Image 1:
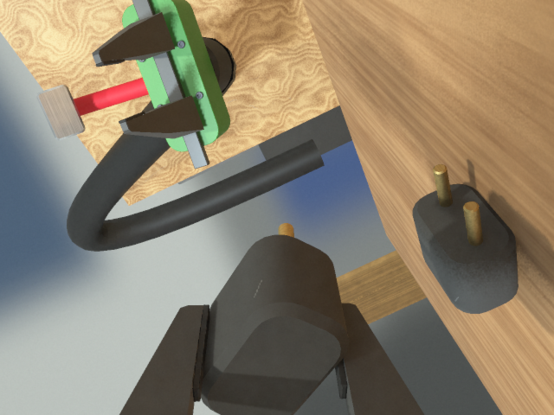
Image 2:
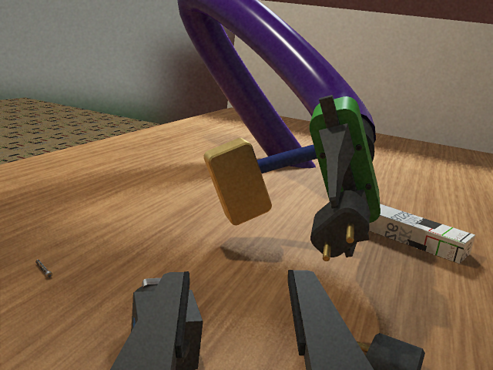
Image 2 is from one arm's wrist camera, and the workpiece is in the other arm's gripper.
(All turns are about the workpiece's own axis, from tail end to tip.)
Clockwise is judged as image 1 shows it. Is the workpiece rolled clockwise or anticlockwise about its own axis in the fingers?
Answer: clockwise
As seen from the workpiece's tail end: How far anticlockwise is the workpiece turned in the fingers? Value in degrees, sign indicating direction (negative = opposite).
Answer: -30.3
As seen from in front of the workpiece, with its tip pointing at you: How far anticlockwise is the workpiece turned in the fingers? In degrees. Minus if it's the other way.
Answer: +30.3
